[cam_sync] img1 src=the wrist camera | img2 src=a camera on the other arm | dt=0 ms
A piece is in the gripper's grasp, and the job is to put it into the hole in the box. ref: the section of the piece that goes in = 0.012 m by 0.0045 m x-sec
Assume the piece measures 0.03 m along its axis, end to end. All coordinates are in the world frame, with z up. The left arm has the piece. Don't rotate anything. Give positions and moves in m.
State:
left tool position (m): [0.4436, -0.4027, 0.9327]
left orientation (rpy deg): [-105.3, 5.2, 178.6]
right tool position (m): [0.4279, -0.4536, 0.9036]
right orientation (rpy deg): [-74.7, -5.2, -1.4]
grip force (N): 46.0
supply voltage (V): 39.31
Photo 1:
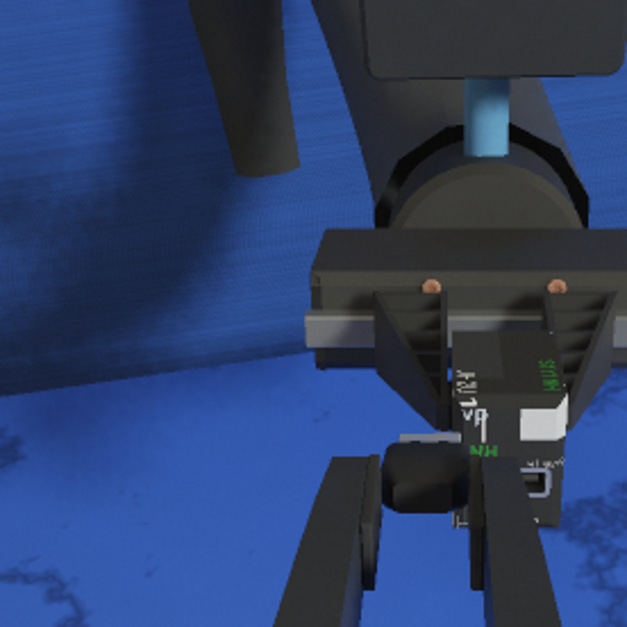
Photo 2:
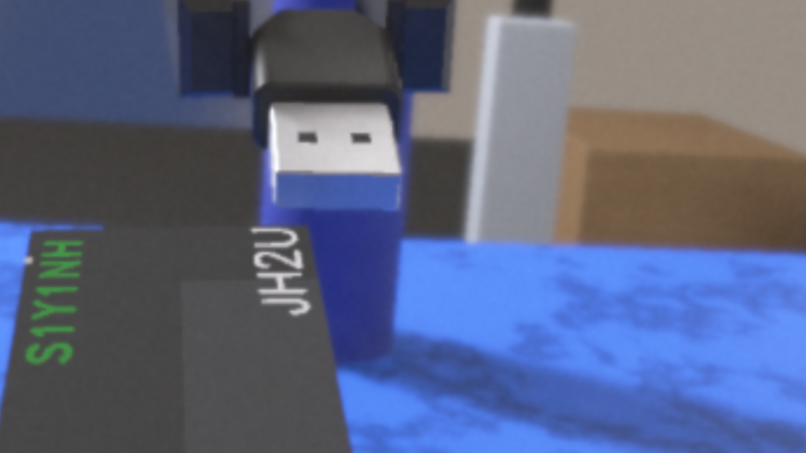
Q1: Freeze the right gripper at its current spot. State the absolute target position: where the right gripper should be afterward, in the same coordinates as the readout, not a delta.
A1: [0.4279, -0.4536, 0.9036]
